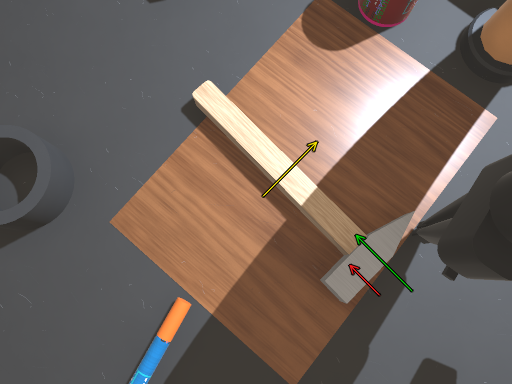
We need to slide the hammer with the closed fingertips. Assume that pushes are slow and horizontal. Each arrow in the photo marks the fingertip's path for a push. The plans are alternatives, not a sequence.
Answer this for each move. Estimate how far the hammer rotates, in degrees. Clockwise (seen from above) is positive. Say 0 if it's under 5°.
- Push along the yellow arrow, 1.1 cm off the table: 33
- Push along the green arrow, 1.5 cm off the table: -17
